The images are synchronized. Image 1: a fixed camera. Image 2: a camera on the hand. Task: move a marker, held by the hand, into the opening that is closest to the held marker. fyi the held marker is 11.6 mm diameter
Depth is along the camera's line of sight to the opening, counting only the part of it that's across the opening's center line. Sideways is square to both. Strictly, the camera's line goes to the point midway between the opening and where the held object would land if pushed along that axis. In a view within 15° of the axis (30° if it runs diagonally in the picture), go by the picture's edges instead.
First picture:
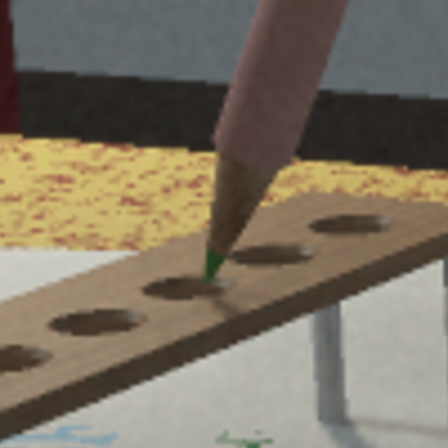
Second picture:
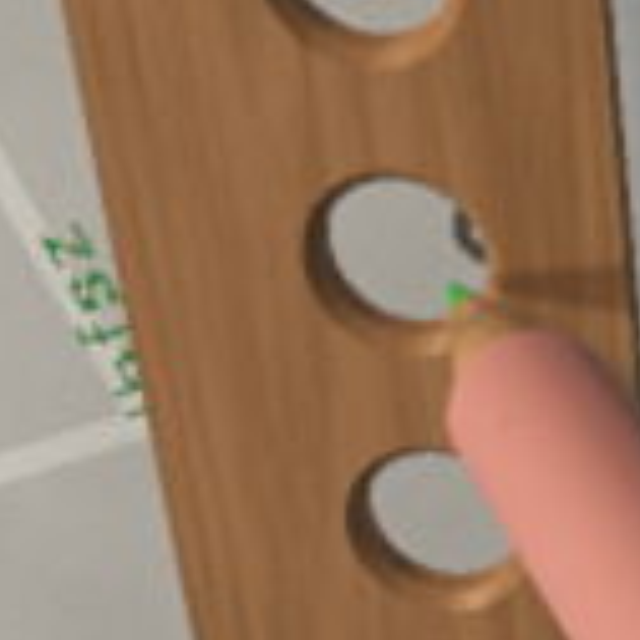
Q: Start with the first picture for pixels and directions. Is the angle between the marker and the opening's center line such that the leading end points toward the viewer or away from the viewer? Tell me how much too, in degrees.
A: 15° away
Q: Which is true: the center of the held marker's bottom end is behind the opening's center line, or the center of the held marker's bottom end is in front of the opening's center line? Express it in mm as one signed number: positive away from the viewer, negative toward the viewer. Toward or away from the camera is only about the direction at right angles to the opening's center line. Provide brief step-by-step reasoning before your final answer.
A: The first picture: leading end at (206, 281), opening at (189, 287)
The second picture: leading end at (453, 289), opening at (400, 266)
Let g be the gap along the axis, d the offset away from the first picture's camera, and s the offset to the right in the first picture
s ≈ 2.6 mm
In the first picture it looks 0.8 mm out along the axis: 0.97 g + 0.24 d = 0.8
In the second picture it looks 3.9 mm across the axis (right is positive): -0.92 d + 0.38 s = 3.9
Solving: g = 1.6 mm, d = -3.2 mm
Final answer: -3.2
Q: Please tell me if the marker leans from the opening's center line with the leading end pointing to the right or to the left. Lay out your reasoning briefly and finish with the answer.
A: Leading end at (206, 281)
30 mm back along its center line: (269, 100)
If it were straight, that would be at (193, 76)
The difference has a component of 74.3 px to the right
At about 7.1 px/mm, that's 74.3 / 7.1 = 10.5 mm
Its tail end leans asin(10.5 / 30) = 20° that way, so its leading end points to the left
Final answer: Left
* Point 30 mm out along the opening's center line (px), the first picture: (175, 83)
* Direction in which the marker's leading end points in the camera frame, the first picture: [-0.34, 0.82, 0.45]
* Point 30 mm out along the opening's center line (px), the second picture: (306, 459)
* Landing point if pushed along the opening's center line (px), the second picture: (457, 280)
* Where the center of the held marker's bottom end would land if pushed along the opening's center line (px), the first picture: (207, 291)
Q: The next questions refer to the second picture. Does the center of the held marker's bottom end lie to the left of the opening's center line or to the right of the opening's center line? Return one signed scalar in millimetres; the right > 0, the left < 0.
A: 3.9
